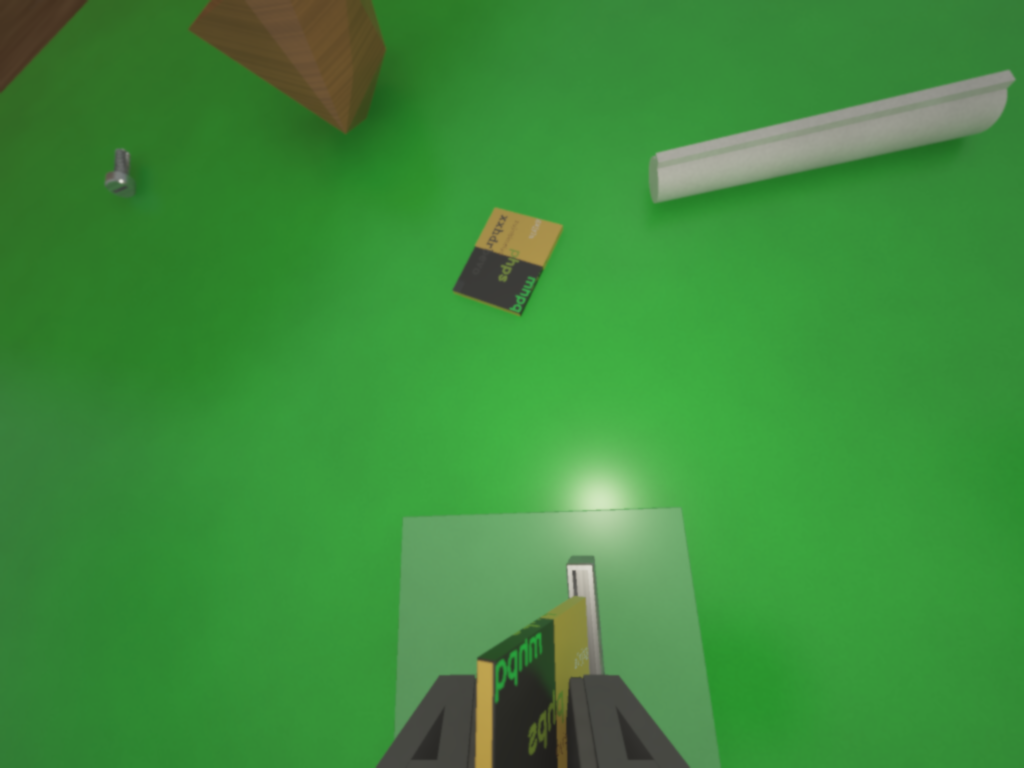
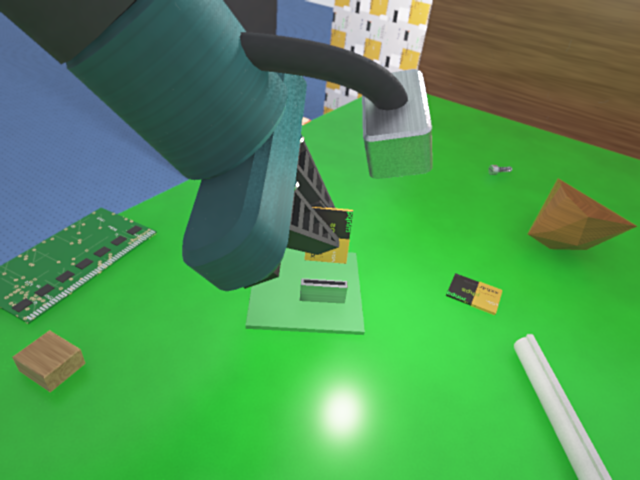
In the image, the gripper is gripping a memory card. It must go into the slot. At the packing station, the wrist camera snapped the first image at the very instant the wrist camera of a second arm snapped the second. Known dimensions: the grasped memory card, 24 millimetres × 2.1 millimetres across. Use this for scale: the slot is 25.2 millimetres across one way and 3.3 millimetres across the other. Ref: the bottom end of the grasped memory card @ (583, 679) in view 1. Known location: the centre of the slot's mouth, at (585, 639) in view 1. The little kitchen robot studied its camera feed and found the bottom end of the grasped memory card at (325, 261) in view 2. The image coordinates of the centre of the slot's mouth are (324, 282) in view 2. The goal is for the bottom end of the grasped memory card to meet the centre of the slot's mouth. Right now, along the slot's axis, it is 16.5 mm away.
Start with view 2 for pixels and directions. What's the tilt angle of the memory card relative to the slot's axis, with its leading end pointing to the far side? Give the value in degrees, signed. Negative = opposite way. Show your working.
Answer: Leading end at (325, 261)
30 mm back along its center line: (330, 212)
If it were straight, that would be at (330, 218)
The difference has a component of 7.7 px to the far side
At about 1.05 px/mm, that's 7.7 / 1.05 = 7.3 mm
Its rear end leans asin(7.3 / 30) = 14° that way, so its leading end points to the near side
Final answer: -14
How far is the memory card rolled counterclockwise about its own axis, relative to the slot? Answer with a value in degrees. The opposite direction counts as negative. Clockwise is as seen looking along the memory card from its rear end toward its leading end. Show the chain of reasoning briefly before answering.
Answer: Across its leading end, its midline runs from (304, 259) to (346, 263)
Matched to the slot, that would run from (304, 259) to (346, 262)
So it's rolled about 2° clockwise
Final answer: -2
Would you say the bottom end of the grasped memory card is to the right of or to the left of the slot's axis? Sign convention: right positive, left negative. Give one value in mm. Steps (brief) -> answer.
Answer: Leading end at (325, 261), slot at (324, 282)
Gap along the axis ≈ 16.5 mm
Pushed straight in, it lands at (322, 282)
Its miss has a component of 1.8 px left
Scale that way ≈ 1.69 px/mm
Offset = 1.8 / 1.69 = 1.1 mm
Final answer: -1.1
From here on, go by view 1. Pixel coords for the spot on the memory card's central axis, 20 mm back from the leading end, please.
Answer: (534, 743)
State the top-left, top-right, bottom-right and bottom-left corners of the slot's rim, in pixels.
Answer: (571, 570), (587, 569), (600, 715), (582, 714)
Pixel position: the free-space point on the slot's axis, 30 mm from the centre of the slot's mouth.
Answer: (577, 712)
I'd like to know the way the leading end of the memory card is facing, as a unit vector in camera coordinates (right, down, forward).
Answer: [0.44, 0.25, 0.86]
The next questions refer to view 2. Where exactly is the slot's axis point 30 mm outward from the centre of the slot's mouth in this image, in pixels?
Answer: (329, 242)
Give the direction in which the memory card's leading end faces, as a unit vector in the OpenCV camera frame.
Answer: [-0.09, 0.91, 0.40]
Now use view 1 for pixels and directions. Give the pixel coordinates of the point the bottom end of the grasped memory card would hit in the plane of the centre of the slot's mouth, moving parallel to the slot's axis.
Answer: (586, 645)
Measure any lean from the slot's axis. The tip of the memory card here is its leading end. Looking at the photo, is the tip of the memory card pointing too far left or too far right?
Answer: It's pointing too far right.
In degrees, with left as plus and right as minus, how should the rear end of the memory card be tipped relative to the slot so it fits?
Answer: -14°
